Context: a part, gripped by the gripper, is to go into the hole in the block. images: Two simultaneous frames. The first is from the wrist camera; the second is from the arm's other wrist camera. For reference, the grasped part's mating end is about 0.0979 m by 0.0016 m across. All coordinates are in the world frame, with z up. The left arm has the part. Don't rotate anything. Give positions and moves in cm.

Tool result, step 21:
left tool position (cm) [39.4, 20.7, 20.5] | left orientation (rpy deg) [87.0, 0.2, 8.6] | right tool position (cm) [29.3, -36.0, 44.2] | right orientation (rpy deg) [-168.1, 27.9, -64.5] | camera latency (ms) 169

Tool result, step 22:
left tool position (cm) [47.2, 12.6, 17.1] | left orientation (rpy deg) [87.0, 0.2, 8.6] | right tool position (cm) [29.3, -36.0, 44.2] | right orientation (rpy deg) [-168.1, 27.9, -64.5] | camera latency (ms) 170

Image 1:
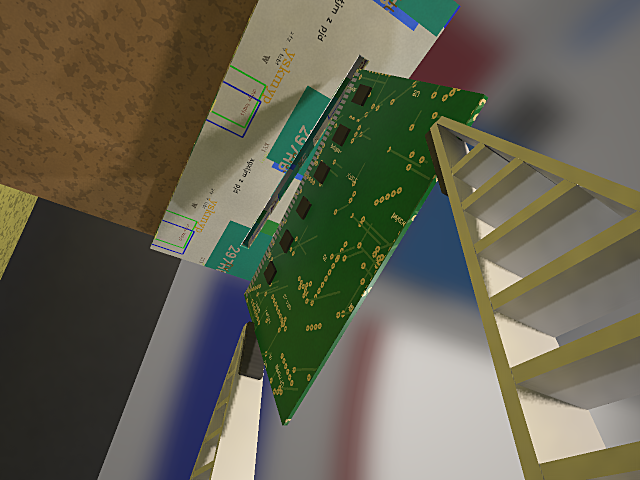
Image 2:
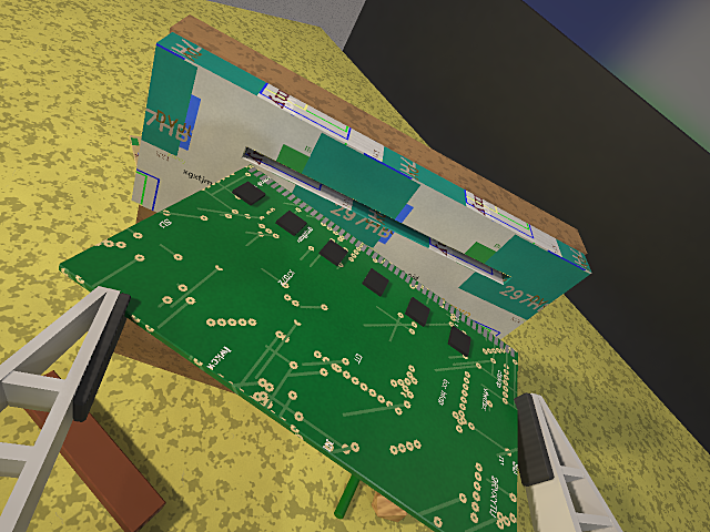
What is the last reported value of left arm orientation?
[87.0, 0.2, 8.6]
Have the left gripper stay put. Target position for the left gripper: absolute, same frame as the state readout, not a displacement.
[47.2, 12.6, 17.1]
